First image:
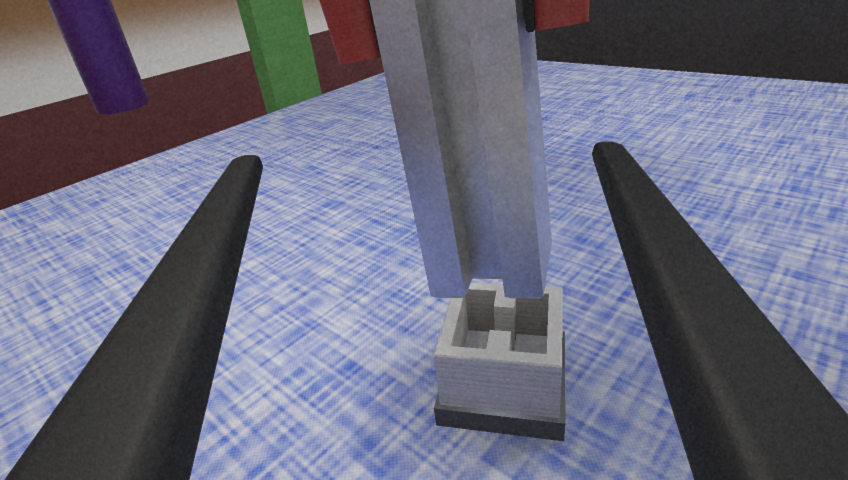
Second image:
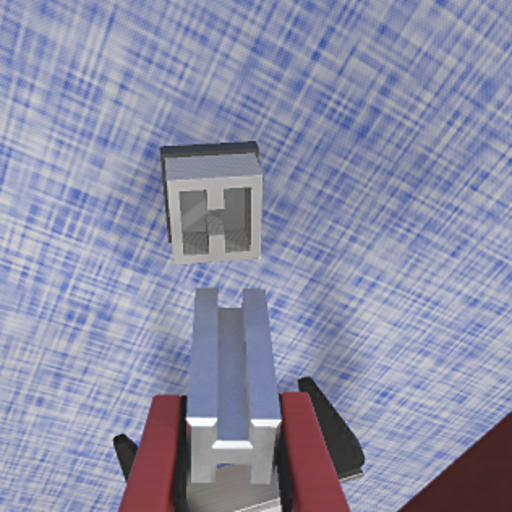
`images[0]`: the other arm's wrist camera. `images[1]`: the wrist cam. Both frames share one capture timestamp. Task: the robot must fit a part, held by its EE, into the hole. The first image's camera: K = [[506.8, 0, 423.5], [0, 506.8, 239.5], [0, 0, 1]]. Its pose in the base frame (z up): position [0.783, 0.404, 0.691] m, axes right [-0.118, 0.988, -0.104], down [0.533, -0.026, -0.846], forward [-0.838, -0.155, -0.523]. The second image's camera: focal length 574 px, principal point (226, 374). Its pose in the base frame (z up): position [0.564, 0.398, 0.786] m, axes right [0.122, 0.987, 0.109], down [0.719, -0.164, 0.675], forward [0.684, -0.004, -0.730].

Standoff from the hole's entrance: 31 mm
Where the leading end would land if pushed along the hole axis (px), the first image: (498, 369)
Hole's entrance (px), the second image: (216, 222)
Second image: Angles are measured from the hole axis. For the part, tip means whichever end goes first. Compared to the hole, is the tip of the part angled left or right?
Right.
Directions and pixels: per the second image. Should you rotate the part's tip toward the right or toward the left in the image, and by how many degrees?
Toward the left, 5°
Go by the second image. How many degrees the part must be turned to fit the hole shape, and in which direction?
3° counterclockwise
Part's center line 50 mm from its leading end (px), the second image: (231, 408)
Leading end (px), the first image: (495, 272)
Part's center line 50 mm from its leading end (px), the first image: (462, 41)
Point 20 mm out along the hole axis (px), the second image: (221, 250)
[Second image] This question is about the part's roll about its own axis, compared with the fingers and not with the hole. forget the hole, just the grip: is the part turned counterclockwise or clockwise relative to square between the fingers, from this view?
clockwise
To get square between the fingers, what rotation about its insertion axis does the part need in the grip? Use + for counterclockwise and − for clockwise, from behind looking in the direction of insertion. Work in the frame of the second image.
3°
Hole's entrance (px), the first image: (502, 318)
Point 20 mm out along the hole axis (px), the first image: (500, 262)
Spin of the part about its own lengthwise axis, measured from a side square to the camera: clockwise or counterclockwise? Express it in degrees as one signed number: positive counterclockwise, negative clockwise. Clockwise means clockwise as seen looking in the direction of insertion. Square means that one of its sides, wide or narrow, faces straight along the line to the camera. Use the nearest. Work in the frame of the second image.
-3
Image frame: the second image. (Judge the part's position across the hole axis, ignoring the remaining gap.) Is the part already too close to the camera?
No
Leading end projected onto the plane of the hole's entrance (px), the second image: (220, 268)
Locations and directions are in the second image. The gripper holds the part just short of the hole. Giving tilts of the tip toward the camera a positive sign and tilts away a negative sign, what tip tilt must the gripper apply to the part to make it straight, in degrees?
+6°
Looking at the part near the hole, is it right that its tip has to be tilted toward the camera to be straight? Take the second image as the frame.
Yes
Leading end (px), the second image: (229, 315)
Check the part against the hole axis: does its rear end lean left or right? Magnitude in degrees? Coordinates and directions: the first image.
Left, 5 degrees
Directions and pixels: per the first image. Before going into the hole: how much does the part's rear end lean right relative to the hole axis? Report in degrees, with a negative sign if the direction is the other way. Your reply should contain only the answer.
-5
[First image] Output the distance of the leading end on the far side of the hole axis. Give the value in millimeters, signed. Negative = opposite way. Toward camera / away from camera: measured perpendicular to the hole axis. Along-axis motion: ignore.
-20
